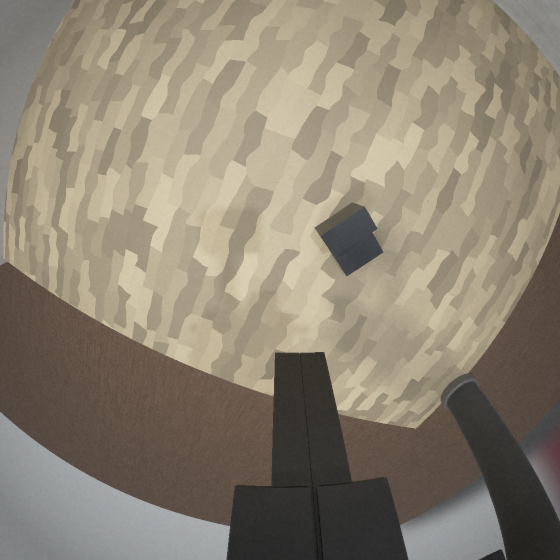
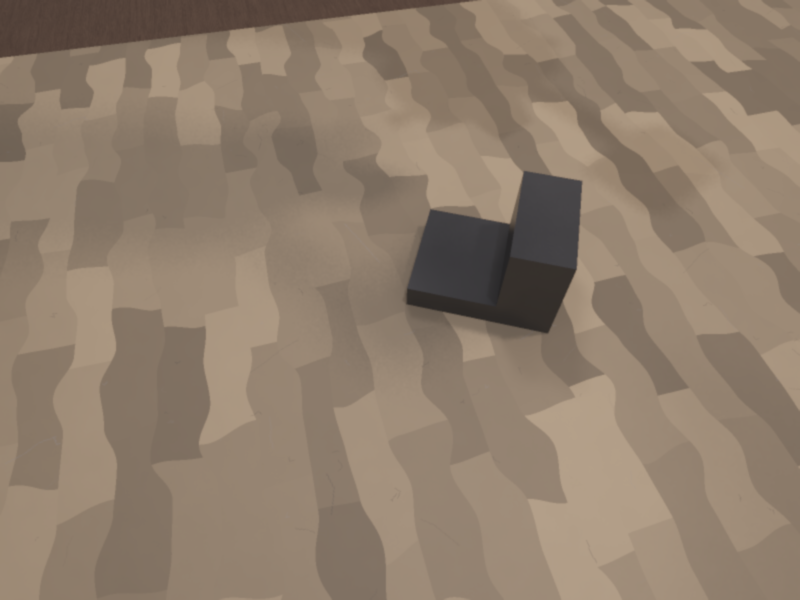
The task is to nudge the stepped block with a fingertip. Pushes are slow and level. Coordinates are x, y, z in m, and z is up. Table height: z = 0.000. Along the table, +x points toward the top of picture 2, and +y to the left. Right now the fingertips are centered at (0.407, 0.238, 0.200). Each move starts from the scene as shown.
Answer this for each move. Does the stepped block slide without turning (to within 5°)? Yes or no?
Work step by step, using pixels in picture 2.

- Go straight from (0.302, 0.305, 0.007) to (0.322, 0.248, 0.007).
Center of mass: (512, 256)
Path: (441, 330) to (553, 298)
Looking along the push, its line passes 0.023 m right of the center of mass.
Pushing on the right turns it counterclockwise.
Answer: No

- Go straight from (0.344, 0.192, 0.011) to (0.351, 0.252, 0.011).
Center of mass: (512, 256)
Path: (656, 261) to (538, 249)
Looking along the push, its line passes 0.014 m right of the center of mass.
Pushing on the right turns it counterclockwise.
Answer: No

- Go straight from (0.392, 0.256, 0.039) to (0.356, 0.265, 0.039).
Center of mass: (512, 256)
Path: (531, 154) to (523, 203)
The line of the push goes through the center of mass.
That leaves almost no lever to turn it.
Answer: Yes

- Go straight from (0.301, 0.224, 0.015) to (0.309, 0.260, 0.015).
Center of mass: (512, 256)
Path: (617, 325) to (538, 309)
Looking along the push, its line passes 0.026 m left of the center of mass.
Pushing on the left turns it clockwise.
Answer: No

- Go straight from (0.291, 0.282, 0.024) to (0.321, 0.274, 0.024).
Center of mass: (512, 256)
Path: (497, 331) to (507, 278)
The line of the push goes through the center of mass.
That leaves almost no lever to turn it.
Answer: Yes

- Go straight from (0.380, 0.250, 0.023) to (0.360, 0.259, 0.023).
Center of mass: (512, 256)
Path: (540, 193) to (527, 219)
The line of the push goes through the center of mass.
That leaves almost no lever to turn it.
Answer: Yes

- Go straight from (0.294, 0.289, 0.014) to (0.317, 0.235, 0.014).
Center of mass: (512, 256)
Path: (477, 337) to (586, 298)
Looking along the push, its line passes 0.033 m right of the center of mass.
Pushing on the right turns it counterclockwise.
Answer: No

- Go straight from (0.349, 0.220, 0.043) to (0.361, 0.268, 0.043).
Center of mass: (512, 256)
Path: (621, 207) to (518, 189)
Looking along the push, its line passes 0.022 m right of the center of mass.
Pushing on the right turns it counterclockwise.
Answer: No
